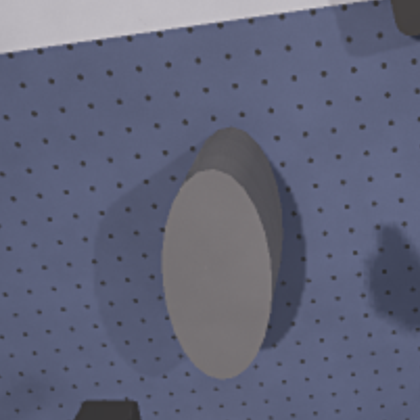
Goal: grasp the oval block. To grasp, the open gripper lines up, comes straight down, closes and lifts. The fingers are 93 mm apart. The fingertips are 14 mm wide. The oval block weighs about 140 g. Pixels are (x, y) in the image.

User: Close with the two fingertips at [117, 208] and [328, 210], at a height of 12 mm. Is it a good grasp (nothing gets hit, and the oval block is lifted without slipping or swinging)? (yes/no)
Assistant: yes
